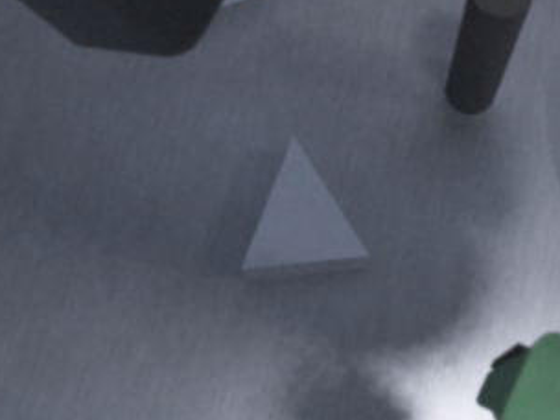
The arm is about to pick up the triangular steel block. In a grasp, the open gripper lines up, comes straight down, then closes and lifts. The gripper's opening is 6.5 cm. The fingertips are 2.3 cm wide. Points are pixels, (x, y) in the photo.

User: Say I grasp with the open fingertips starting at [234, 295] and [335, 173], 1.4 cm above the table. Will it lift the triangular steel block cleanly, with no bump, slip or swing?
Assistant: Yes
